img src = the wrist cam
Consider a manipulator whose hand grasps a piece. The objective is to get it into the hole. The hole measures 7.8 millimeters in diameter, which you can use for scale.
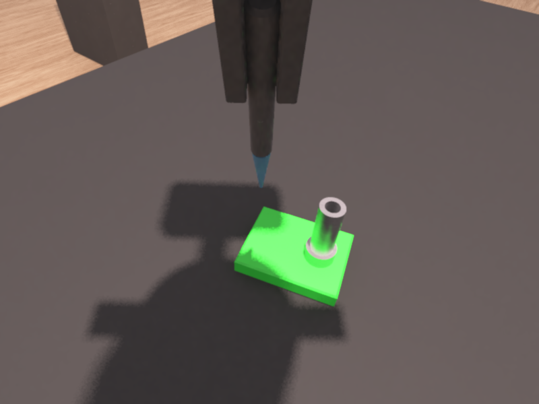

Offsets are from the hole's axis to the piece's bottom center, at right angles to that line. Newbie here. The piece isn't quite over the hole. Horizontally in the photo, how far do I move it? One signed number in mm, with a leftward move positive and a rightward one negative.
-33 mm

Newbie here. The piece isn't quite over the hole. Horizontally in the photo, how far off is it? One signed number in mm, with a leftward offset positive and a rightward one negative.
+33 mm

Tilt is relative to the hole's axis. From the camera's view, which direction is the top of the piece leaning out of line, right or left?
Right

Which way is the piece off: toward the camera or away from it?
Toward the camera, 9 mm.

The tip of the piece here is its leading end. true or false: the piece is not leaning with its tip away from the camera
false

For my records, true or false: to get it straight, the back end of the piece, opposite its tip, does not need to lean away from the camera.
False

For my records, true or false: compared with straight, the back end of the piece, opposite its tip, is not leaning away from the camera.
True
